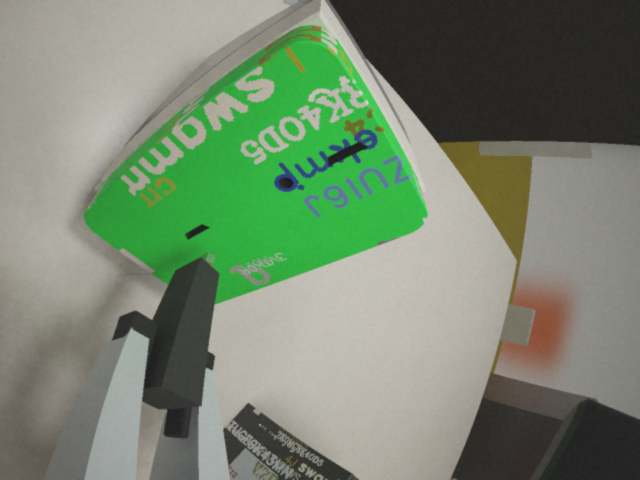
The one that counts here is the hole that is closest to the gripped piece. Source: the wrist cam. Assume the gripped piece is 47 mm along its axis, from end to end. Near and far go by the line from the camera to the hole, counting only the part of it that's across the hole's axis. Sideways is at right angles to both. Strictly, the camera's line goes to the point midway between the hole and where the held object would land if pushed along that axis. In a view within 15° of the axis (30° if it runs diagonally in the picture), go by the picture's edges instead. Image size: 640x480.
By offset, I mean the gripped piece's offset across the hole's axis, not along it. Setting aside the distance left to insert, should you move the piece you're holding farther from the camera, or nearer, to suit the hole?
Nearer
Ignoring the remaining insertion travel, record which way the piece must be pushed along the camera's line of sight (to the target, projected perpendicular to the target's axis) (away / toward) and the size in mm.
Toward, 3.2 mm
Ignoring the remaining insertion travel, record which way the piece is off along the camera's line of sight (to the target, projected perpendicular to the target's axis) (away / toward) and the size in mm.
Away, 3.2 mm
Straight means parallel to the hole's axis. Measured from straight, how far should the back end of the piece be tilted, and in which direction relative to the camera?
5°, away from the camera
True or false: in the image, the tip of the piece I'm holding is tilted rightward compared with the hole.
True
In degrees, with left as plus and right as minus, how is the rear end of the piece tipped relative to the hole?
+3°
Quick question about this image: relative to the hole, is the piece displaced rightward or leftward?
It's displaced rightward.
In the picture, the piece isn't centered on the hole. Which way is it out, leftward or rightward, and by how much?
Rightward, 4.3 mm
